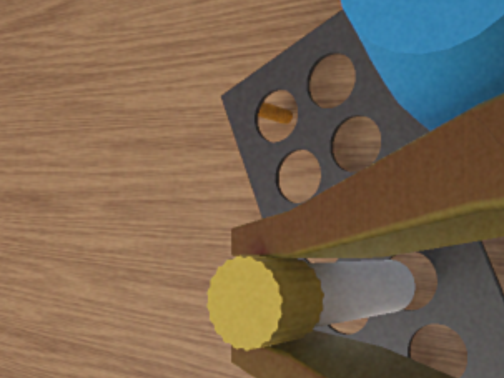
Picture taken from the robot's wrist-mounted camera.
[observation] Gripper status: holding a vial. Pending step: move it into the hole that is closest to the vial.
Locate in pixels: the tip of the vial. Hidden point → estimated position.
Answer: [391, 285]
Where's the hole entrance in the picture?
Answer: [407, 280]
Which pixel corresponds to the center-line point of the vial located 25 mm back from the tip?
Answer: [343, 291]
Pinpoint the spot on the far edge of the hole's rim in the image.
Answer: [380, 283]
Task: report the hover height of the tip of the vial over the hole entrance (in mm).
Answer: 6.7
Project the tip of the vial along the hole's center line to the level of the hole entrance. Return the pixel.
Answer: [402, 284]
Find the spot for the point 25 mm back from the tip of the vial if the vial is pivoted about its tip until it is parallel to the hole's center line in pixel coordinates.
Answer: [343, 291]
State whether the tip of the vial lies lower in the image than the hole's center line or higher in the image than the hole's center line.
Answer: lower
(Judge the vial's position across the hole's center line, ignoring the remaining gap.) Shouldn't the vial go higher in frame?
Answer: Yes
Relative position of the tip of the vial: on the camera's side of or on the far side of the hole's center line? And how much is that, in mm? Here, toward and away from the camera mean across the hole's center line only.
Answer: 1.5 mm to the far side
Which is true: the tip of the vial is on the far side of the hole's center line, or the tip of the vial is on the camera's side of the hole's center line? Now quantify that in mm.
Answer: 1.5 mm to the far side
